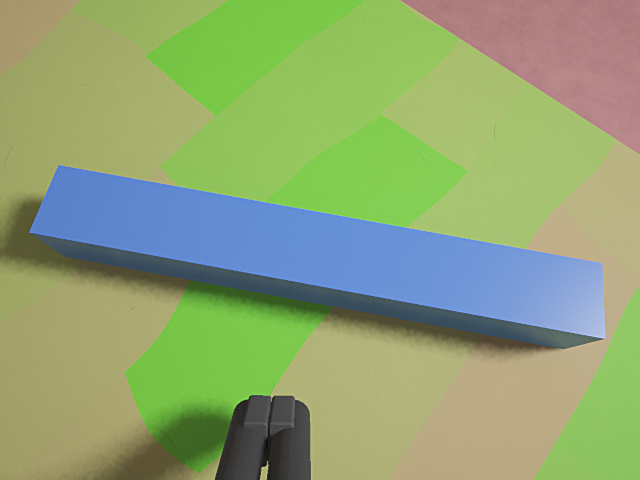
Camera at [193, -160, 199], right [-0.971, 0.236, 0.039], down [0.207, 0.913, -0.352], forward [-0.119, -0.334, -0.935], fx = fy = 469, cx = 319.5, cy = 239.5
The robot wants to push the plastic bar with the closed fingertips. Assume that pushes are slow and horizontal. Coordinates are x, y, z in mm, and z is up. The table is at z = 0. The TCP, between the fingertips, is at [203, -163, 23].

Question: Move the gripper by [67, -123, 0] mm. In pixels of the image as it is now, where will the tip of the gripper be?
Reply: [55, 152]

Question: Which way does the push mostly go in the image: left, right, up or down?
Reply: up

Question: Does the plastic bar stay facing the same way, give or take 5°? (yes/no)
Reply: no

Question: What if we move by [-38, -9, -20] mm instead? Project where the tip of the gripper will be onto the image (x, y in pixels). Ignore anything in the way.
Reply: [363, 369]

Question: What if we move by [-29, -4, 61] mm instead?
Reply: [373, 364]
